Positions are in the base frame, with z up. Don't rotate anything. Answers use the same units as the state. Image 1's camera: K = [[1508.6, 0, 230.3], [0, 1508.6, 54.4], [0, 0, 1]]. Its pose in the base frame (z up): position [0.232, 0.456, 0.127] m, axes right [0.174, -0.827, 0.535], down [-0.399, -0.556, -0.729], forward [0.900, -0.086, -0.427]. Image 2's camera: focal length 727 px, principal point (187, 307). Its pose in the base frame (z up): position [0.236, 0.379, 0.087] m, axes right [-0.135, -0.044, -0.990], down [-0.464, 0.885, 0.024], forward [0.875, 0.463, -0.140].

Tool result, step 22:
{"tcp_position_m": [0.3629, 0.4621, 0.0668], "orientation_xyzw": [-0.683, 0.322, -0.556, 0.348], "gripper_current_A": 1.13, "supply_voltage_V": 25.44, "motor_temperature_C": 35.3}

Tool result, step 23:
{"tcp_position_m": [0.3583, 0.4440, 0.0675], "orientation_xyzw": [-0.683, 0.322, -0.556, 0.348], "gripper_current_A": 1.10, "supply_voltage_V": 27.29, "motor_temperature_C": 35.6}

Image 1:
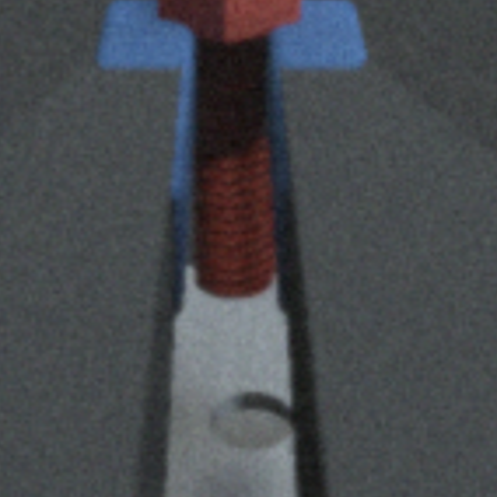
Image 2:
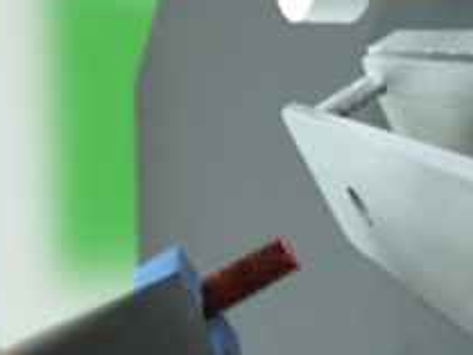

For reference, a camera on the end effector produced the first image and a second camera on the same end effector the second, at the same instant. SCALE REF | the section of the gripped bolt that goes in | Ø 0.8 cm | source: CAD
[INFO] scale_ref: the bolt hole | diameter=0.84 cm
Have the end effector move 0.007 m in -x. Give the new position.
[0.3513, 0.4440, 0.0675]
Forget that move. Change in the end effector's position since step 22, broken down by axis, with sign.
[-0.0046, -0.0181, 0.0007]
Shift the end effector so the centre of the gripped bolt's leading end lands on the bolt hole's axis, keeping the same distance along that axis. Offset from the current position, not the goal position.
[-0.0035, -0.0021, 0.0010]
